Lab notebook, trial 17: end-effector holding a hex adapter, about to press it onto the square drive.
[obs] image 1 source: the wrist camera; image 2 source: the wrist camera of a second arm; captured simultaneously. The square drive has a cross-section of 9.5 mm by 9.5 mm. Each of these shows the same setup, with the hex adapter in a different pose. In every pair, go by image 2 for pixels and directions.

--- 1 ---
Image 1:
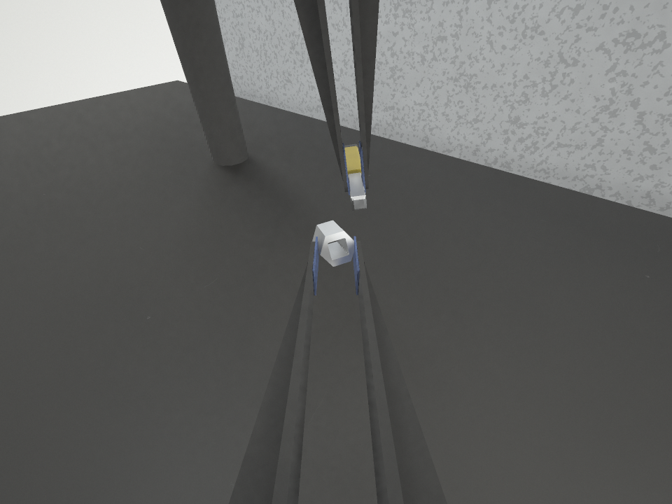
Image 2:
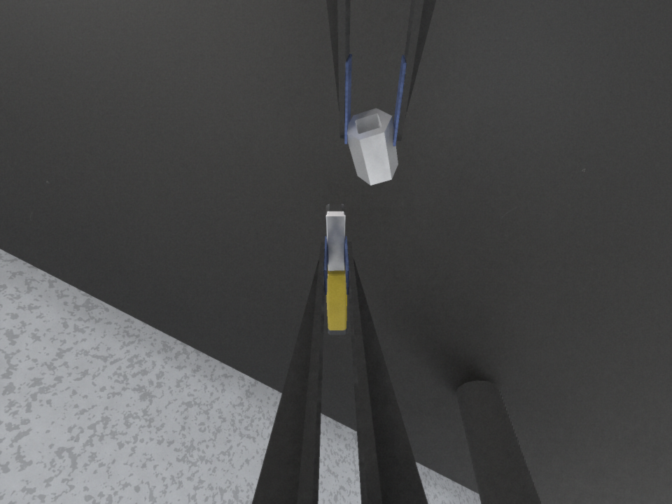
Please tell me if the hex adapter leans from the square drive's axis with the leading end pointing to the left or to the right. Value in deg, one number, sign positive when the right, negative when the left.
14.0

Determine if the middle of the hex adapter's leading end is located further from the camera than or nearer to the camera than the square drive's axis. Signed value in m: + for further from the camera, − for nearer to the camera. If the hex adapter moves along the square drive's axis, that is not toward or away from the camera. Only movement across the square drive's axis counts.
0.0132
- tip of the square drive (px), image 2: (335, 207)
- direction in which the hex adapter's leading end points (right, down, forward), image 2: [0.26, 0.51, 0.82]
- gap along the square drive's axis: 0.0135 m

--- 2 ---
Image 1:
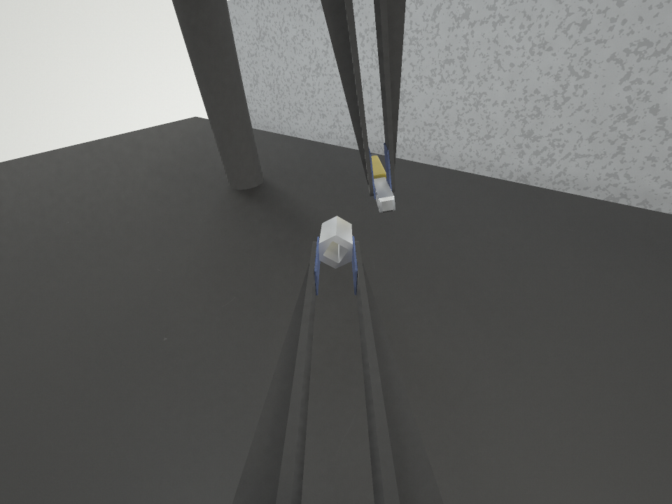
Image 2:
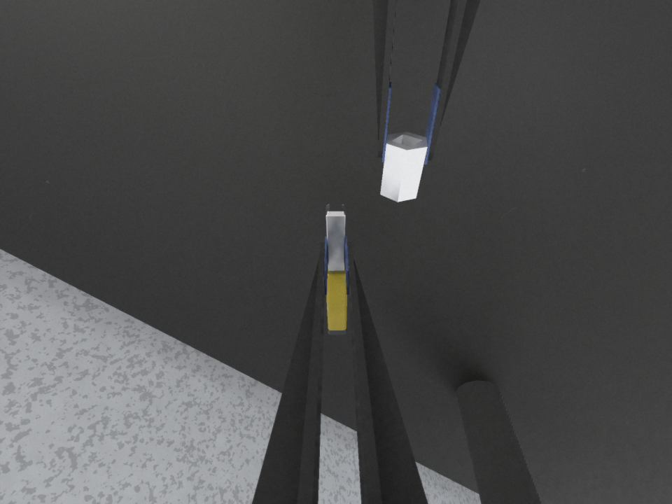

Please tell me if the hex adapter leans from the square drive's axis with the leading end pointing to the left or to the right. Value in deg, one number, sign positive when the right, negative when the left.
-0.8

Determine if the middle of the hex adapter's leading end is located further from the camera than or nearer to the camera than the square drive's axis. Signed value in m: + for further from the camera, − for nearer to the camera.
0.0135
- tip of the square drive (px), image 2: (335, 207)
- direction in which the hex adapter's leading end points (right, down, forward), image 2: [-0.01, 0.72, 0.69]
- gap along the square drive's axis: 0.0031 m

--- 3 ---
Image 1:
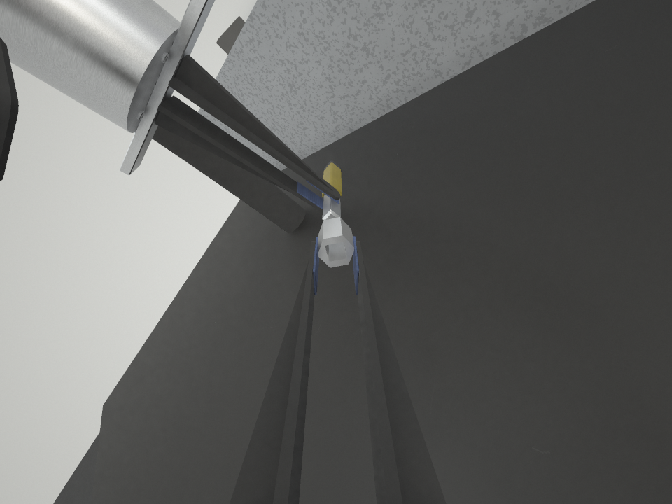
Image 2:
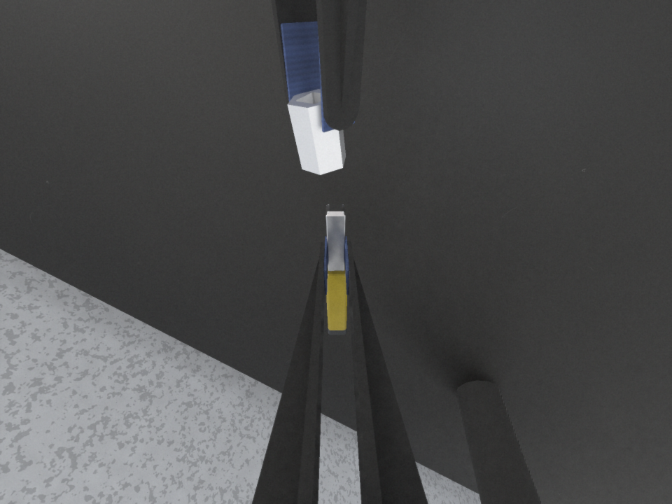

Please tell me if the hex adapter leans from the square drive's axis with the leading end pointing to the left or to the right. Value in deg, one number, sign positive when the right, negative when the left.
6.6

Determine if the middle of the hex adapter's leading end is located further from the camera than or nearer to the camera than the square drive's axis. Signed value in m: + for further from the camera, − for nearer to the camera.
-0.0010
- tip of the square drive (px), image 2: (335, 207)
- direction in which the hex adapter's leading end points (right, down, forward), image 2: [0.11, 0.70, 0.70]
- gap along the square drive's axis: 0.0233 m
